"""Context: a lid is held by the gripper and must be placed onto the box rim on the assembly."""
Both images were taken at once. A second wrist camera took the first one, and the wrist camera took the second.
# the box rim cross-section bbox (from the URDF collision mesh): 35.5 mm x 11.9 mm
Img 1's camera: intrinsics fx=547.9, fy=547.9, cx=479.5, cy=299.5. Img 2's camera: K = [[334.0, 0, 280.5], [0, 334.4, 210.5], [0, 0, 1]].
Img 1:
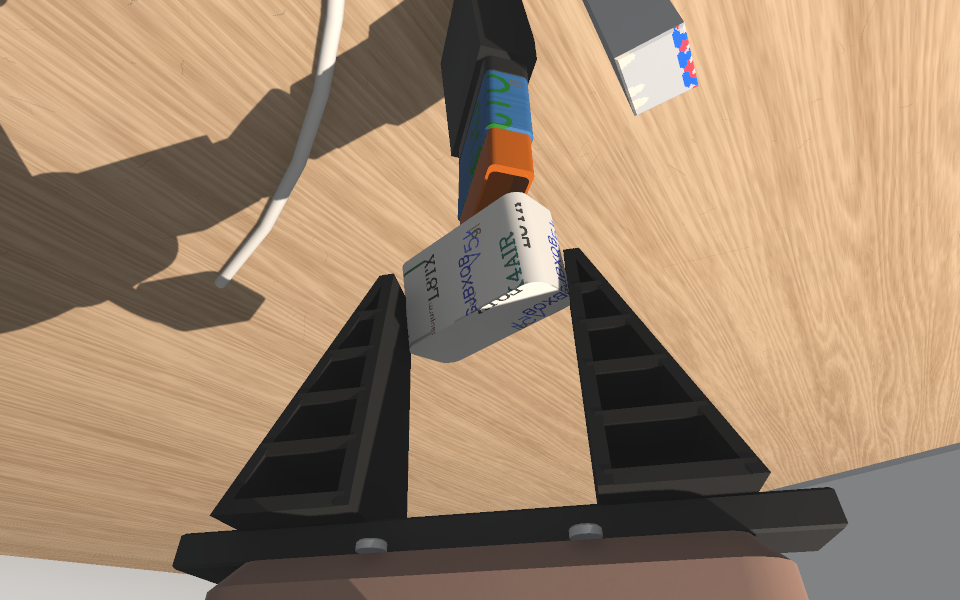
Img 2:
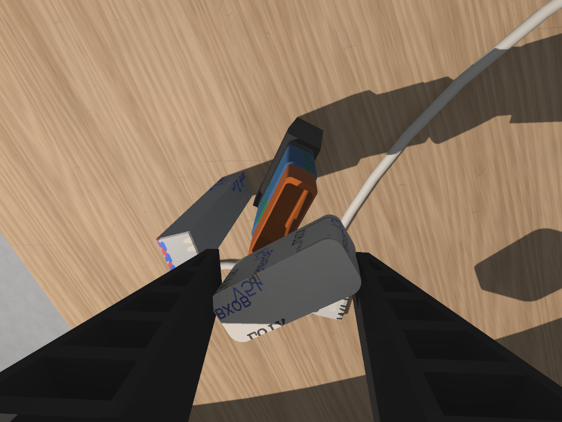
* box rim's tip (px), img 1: (493, 219)
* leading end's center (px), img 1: (473, 242)
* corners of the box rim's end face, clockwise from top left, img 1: (489, 162), (536, 172), (497, 265), (457, 258)
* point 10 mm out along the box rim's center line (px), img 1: (494, 245)
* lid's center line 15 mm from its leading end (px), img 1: (482, 294)
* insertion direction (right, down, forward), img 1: [0.00, -0.79, 0.61]
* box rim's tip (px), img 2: (281, 224)
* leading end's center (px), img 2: (292, 258)
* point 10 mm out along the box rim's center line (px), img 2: (280, 238)
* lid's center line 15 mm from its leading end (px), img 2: (286, 279)
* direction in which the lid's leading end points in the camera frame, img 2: [0.15, -0.25, 0.96]
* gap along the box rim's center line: 13 mm
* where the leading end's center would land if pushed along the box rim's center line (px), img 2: (293, 238)
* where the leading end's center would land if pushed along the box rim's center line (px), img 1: (473, 205)

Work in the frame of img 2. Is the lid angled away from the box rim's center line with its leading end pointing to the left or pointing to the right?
right

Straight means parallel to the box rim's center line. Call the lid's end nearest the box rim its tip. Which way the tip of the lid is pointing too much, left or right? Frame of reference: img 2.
It points too much to the right.

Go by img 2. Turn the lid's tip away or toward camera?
toward

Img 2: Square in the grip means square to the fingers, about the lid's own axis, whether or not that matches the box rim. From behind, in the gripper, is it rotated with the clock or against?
against

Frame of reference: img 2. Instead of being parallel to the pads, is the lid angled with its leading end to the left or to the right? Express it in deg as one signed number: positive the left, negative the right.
-6

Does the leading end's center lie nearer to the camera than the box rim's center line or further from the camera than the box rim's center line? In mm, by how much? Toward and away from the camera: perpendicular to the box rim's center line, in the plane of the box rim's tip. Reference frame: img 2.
6 mm further

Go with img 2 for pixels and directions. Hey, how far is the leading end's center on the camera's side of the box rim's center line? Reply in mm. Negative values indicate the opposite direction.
-6

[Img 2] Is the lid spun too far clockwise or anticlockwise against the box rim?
clockwise

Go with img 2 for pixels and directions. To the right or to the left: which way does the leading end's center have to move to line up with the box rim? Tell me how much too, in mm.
5 mm left

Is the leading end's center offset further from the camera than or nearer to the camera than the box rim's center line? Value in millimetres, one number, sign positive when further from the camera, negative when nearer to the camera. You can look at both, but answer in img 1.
-5

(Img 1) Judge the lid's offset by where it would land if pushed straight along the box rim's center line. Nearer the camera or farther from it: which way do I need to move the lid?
Farther from it.
